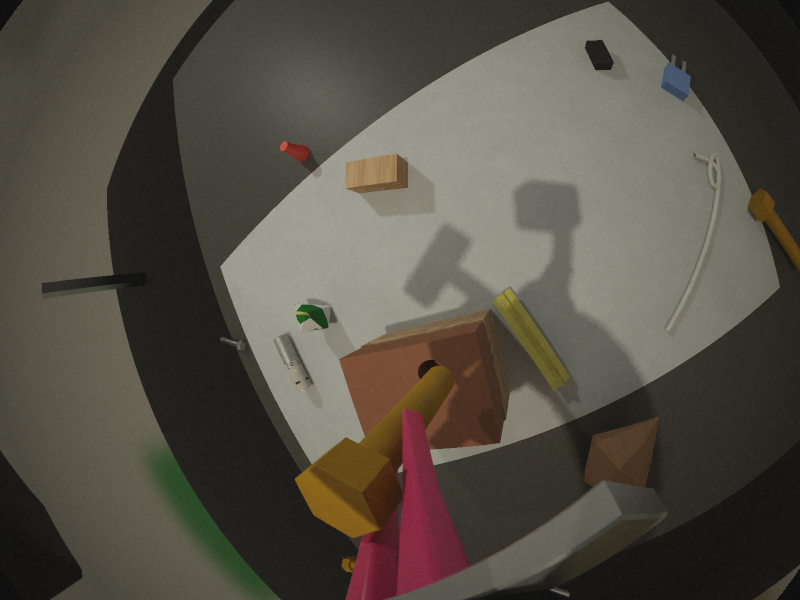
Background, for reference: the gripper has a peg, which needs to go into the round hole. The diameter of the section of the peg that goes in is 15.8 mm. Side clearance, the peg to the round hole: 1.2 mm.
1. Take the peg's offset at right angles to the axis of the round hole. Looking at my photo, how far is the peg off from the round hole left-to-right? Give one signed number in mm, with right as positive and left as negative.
+11 mm

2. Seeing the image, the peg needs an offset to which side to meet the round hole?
The left

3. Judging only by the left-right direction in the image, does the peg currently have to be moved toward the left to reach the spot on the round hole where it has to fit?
Yes

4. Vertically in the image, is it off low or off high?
High
